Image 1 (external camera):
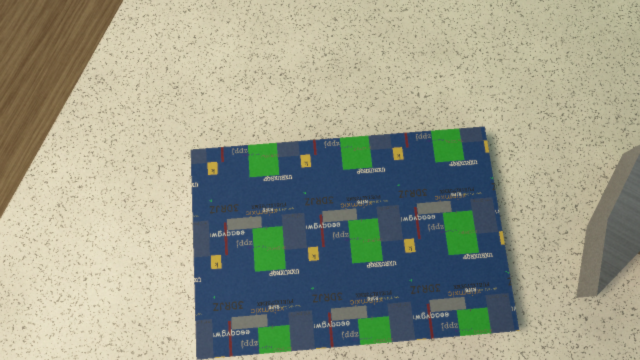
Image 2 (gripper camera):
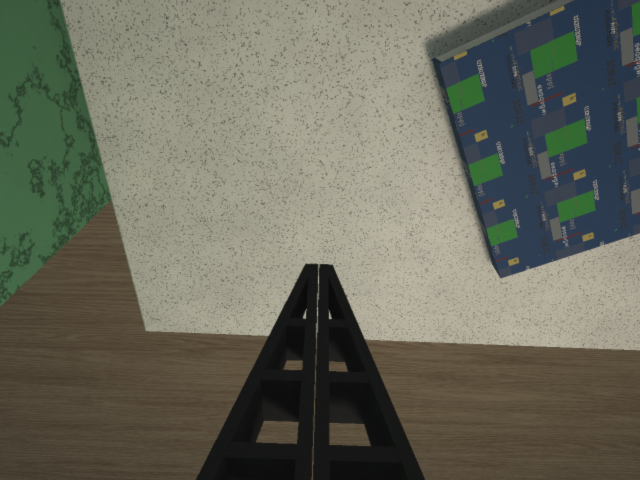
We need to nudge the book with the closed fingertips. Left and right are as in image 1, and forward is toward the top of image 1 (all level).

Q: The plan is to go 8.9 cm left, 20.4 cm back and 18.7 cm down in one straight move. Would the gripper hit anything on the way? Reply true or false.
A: true
